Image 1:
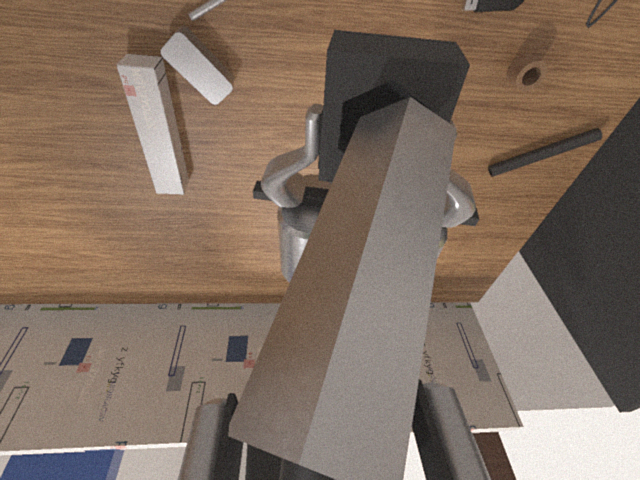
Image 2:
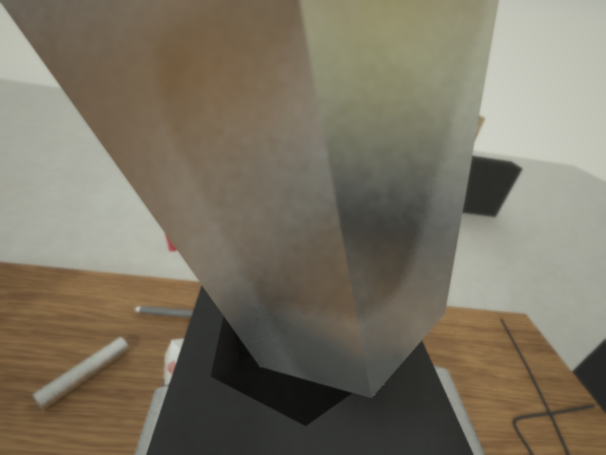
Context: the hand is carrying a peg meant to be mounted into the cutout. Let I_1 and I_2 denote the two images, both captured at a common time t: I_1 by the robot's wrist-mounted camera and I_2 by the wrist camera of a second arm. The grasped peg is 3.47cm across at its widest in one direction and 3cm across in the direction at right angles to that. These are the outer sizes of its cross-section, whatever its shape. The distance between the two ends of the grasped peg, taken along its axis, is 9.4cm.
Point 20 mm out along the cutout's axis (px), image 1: [383, 161]
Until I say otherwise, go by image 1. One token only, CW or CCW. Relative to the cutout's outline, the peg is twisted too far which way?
CCW
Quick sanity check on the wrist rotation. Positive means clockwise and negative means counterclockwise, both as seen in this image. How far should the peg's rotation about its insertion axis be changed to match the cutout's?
6°
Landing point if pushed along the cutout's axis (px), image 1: [402, 134]
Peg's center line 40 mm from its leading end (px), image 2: [278, 45]
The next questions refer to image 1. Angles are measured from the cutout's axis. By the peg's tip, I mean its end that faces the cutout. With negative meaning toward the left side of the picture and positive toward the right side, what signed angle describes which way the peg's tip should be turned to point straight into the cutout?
-13°
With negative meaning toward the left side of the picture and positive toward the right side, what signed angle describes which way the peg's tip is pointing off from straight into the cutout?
+13°
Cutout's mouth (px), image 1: [382, 131]
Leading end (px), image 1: [403, 145]
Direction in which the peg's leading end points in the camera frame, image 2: [0.21, 0.71, 0.67]
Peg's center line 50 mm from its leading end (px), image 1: [368, 268]
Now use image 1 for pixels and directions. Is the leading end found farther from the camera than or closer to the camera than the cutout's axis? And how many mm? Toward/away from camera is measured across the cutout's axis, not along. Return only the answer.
Farther, 1.9 mm
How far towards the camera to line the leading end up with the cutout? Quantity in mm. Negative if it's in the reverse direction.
+1.9
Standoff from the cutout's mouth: 8.0 mm
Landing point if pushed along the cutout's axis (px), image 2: [336, 326]
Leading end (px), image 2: [337, 295]
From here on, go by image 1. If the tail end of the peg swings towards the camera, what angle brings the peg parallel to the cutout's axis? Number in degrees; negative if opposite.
+8
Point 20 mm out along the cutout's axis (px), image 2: [295, 240]
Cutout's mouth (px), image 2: [300, 328]
